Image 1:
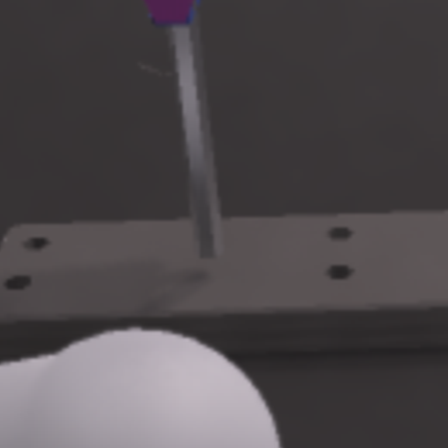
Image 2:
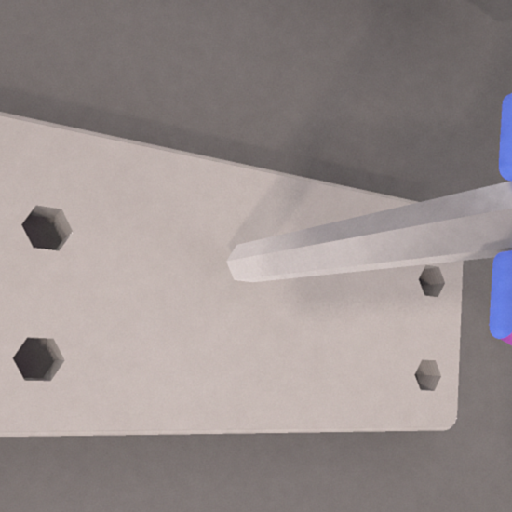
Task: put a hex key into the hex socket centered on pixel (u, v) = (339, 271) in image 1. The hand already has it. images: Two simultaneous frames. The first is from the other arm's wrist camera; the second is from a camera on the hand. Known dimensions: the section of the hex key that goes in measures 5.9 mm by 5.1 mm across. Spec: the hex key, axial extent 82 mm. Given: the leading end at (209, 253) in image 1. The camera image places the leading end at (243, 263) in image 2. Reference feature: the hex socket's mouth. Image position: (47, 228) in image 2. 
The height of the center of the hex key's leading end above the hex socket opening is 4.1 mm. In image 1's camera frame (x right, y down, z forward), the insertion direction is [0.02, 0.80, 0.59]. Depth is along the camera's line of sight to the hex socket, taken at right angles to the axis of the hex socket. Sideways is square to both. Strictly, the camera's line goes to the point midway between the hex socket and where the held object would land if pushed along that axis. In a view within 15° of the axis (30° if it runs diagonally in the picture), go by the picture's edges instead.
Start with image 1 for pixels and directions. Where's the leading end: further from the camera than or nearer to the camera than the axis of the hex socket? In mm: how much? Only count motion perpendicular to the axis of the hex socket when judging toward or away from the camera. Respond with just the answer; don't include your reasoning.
4.5 mm further

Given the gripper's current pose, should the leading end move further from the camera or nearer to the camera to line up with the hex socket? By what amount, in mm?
4.5 mm nearer

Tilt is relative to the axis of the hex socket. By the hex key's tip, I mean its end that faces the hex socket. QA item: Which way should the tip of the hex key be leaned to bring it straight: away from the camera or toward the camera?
The tip should be leaned 2° away from the camera.

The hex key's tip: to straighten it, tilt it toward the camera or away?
Away, by 2°.
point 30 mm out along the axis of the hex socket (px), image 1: (332, 136)
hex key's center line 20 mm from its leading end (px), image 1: (199, 163)
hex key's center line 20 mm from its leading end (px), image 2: (316, 251)
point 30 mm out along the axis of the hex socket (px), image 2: (100, 175)
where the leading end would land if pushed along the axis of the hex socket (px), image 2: (231, 266)
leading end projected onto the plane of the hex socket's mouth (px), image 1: (212, 271)
